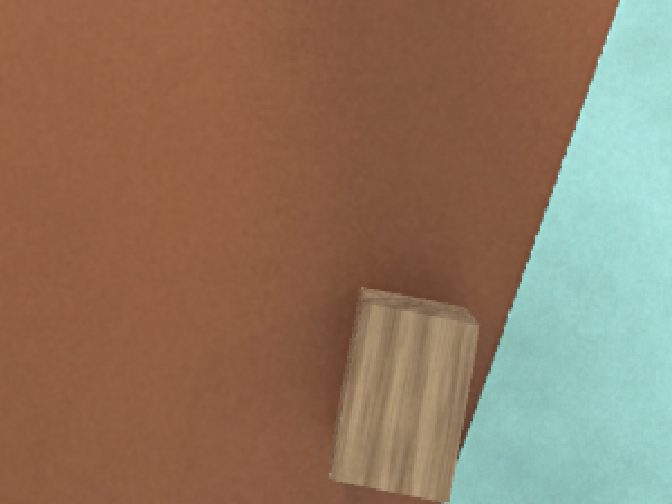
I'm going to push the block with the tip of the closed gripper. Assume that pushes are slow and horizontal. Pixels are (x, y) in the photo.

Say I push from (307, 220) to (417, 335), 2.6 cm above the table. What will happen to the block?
It slides, and turns clockwise by about 20° (seen from above).
